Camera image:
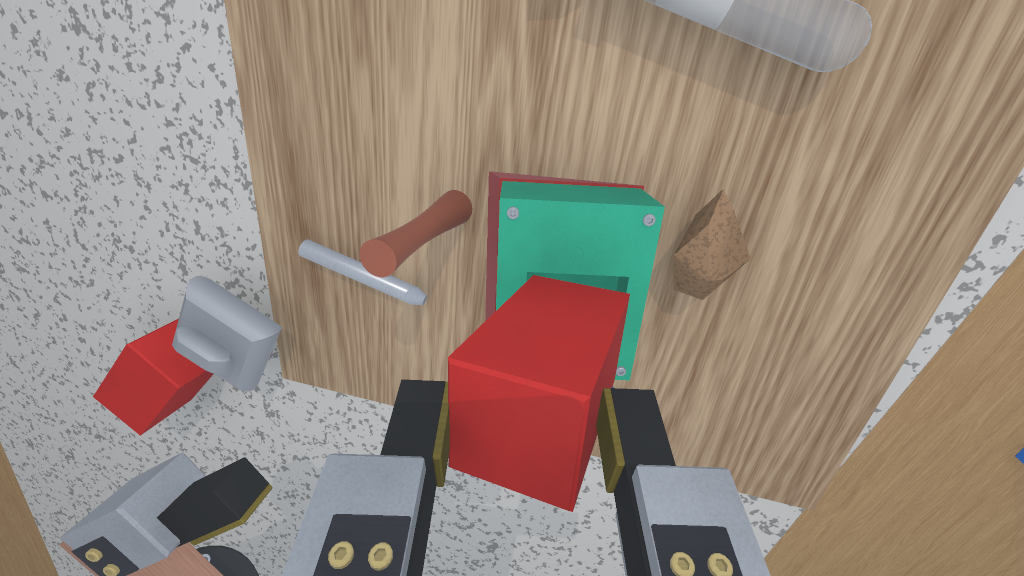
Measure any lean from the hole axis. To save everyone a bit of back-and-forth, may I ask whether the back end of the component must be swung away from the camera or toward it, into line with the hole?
Away
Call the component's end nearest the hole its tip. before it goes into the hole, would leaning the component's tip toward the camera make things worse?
no
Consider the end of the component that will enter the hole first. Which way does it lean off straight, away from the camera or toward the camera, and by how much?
Away from the camera, 9°
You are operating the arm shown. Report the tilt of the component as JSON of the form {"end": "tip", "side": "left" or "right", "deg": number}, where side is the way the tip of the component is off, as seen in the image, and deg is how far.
{"end": "tip", "side": "right", "deg": 20}
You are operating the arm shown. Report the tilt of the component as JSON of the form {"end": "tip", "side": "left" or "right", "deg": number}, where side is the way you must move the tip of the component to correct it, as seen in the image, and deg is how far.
{"end": "tip", "side": "left", "deg": 20}
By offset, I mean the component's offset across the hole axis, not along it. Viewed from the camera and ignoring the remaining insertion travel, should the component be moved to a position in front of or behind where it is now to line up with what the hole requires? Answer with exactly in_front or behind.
behind
